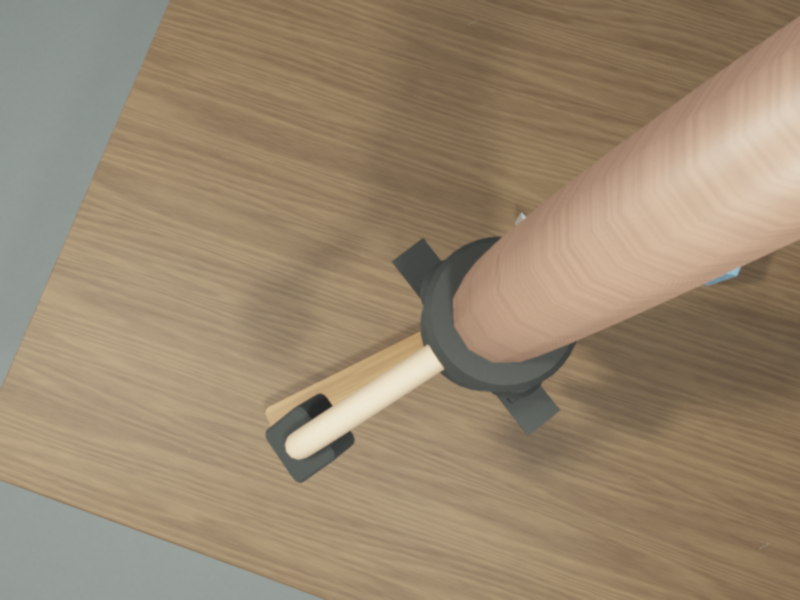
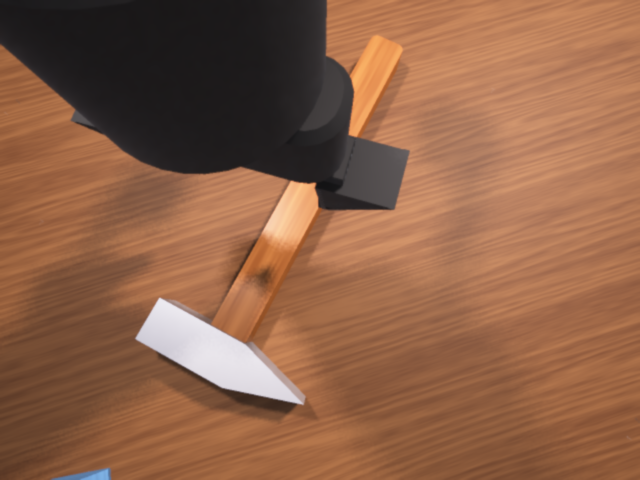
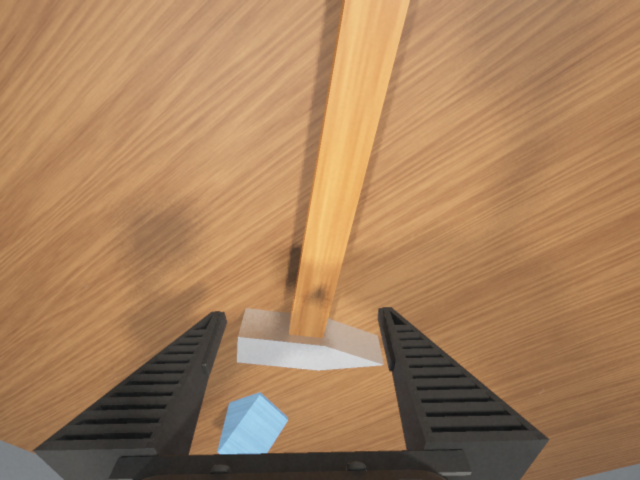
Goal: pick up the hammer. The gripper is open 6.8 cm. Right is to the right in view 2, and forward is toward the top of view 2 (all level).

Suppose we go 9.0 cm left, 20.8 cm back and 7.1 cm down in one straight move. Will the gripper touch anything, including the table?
Yes.
